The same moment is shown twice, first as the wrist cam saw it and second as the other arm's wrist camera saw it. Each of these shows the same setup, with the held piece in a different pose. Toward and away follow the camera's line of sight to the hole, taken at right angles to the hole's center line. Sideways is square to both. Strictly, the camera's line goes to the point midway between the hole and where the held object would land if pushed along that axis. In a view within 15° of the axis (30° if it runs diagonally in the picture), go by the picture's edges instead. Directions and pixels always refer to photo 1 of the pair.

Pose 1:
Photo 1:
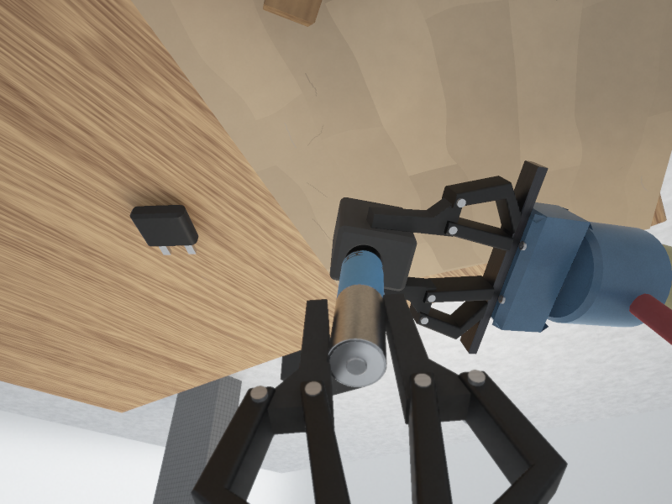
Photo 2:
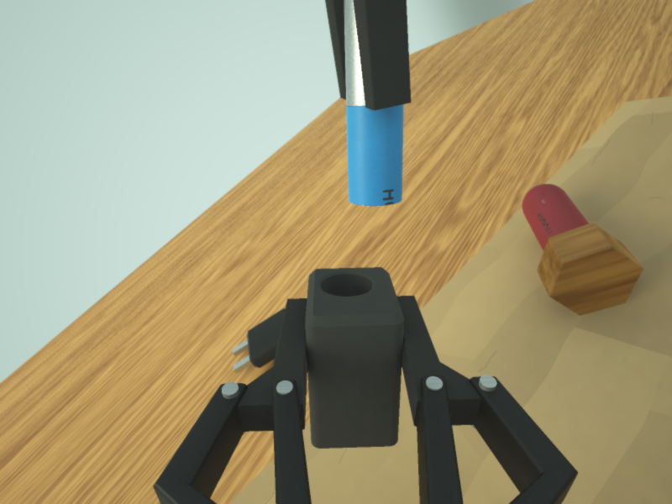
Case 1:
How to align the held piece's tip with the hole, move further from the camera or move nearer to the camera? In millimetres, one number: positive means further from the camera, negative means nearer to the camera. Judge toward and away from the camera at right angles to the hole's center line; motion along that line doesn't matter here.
+11

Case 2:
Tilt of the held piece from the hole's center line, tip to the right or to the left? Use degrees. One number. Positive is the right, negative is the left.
+3

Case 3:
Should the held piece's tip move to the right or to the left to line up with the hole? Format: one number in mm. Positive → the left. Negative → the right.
-1
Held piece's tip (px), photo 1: [362, 269]
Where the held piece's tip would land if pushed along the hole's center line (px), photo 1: [360, 243]

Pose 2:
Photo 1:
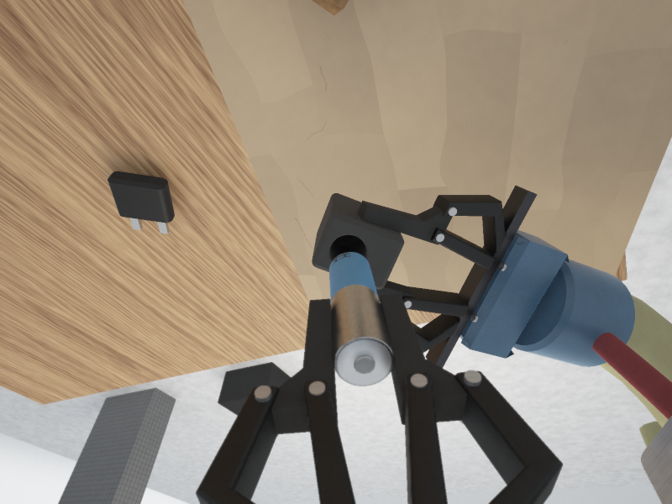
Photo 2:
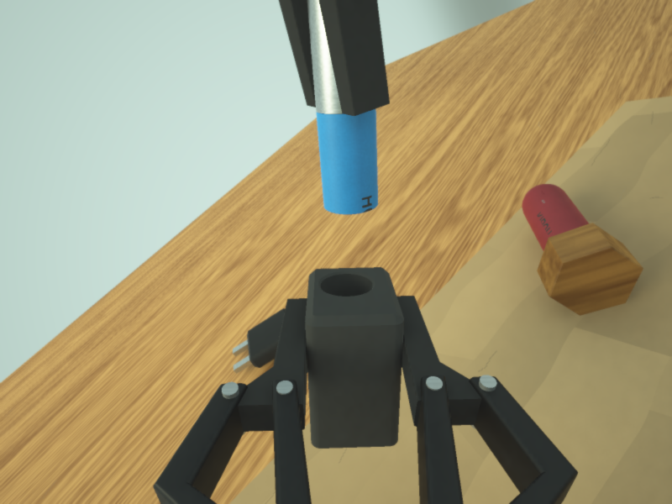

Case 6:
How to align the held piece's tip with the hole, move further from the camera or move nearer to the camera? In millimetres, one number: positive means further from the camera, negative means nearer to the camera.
+2

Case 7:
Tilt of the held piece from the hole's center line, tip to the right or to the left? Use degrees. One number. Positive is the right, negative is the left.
-2

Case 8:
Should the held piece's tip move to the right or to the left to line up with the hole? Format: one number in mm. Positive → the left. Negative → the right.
0
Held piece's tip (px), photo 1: [349, 270]
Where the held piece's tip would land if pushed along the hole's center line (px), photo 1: [348, 249]

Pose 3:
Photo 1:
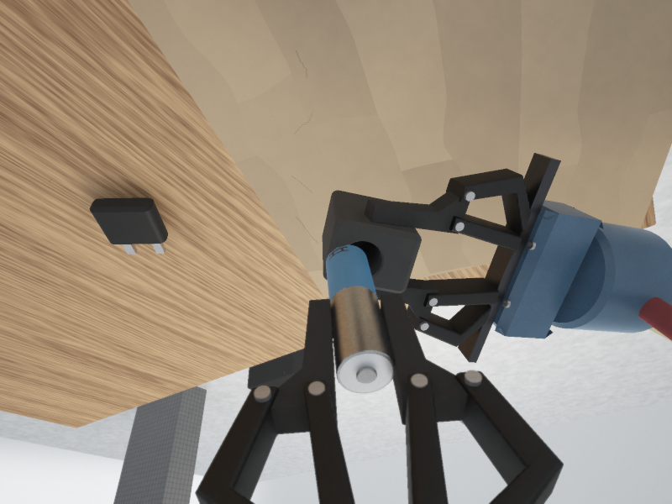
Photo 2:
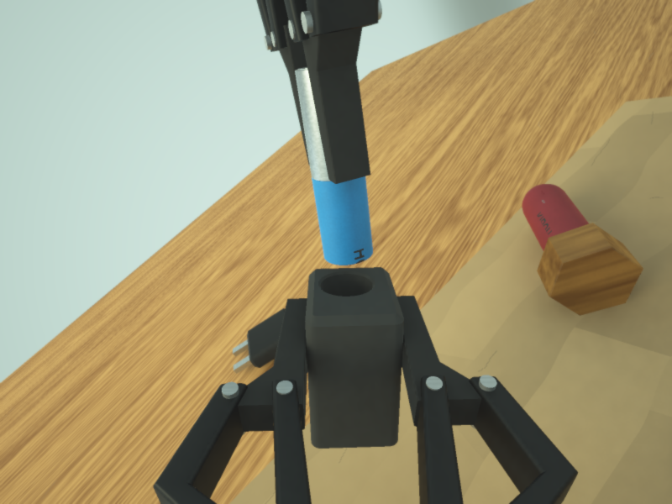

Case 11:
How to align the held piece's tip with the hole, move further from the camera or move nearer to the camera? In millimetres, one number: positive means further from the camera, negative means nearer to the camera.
+4

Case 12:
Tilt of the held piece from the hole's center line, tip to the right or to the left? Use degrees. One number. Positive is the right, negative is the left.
-1

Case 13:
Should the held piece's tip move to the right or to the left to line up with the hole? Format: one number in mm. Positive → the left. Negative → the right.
-7
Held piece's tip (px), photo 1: [346, 262]
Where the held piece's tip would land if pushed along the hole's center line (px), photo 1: [345, 255]

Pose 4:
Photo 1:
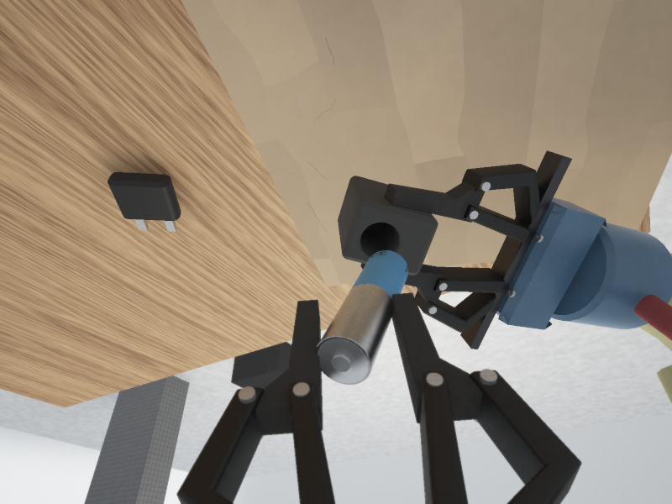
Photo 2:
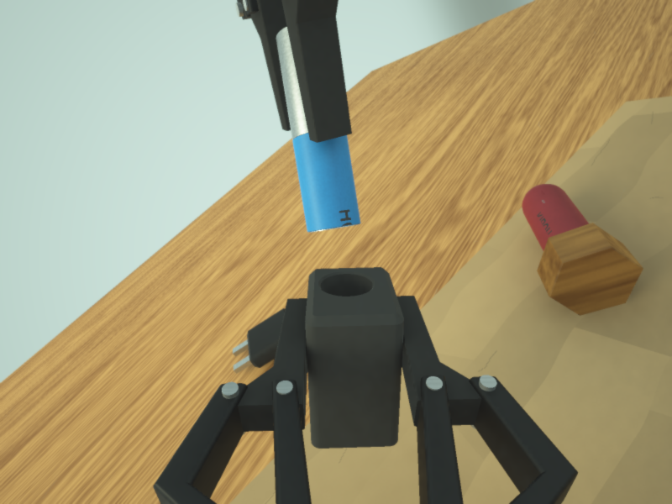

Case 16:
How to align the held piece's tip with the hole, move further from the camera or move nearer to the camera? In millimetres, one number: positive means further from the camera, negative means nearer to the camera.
-4

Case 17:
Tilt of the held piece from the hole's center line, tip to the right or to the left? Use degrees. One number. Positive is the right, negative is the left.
+20
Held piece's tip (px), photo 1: [387, 268]
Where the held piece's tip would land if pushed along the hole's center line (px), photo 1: [380, 250]
